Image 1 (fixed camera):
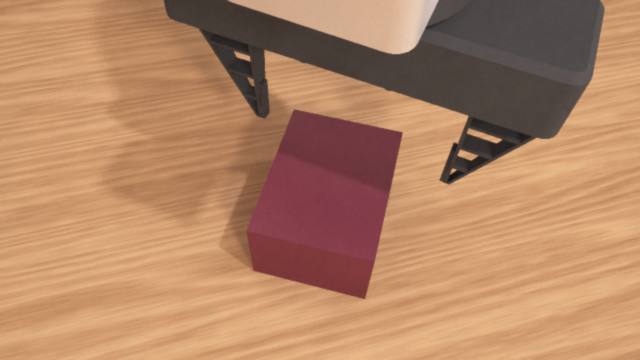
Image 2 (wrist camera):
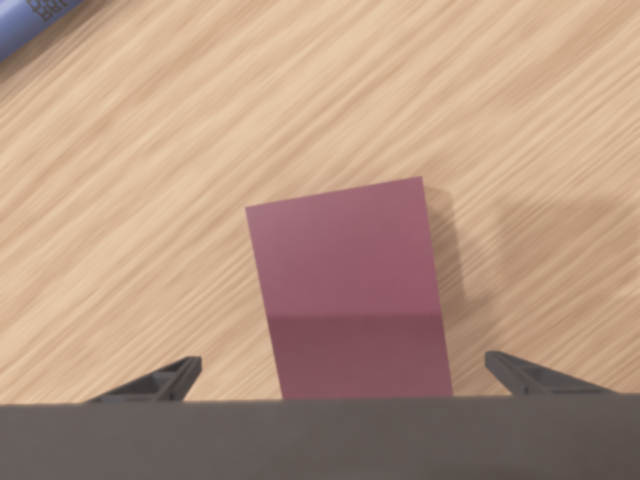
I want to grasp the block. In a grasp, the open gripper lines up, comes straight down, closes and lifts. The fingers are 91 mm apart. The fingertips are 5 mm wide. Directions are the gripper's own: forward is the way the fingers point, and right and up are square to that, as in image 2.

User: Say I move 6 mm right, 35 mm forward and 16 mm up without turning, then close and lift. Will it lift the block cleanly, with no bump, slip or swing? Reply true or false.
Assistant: true
